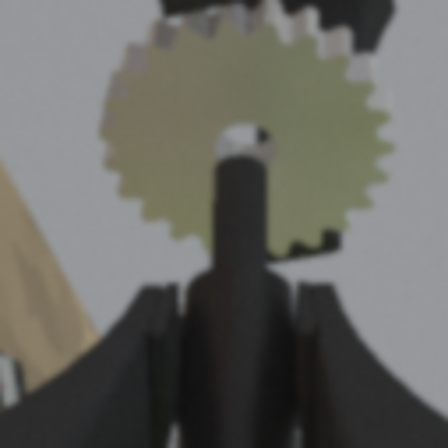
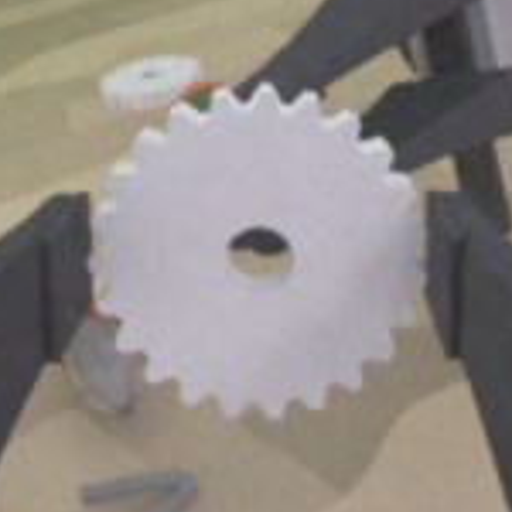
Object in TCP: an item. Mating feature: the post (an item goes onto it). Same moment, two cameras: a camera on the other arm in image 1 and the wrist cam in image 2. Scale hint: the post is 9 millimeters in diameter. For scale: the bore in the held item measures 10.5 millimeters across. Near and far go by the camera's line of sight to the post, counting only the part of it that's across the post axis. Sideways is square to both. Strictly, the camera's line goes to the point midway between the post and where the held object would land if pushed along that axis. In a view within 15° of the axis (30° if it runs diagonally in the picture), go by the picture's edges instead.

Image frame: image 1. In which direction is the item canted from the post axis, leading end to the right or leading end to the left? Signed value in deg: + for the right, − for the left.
-3
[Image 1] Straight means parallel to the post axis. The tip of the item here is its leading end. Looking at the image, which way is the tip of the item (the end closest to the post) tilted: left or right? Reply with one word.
left
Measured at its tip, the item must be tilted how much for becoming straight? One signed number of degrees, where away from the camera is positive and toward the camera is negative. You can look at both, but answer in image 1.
+9°
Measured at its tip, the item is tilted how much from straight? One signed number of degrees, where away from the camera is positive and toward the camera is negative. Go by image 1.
-9°
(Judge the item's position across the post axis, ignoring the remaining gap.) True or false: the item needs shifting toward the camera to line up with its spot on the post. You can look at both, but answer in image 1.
True
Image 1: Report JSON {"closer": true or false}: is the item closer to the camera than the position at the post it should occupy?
{"closer": false}
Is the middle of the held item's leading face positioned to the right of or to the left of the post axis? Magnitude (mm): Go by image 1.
1 mm right
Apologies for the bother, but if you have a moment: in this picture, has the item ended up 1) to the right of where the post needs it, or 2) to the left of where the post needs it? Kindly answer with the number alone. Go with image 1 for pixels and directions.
1
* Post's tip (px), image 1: (240, 166)
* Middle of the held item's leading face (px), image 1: (246, 149)
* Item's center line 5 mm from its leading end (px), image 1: (248, 131)
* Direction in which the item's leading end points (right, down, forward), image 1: [-0.03, 0.66, -0.75]
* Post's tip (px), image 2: (271, 233)
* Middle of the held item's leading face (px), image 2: (259, 245)
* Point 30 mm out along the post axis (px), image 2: (304, 295)
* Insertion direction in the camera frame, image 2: [-0.18, -0.20, 0.96]
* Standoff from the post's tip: 6 mm
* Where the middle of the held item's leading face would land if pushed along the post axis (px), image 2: (254, 233)
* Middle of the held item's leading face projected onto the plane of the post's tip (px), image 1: (246, 176)
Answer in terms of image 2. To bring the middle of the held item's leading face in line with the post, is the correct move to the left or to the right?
Right
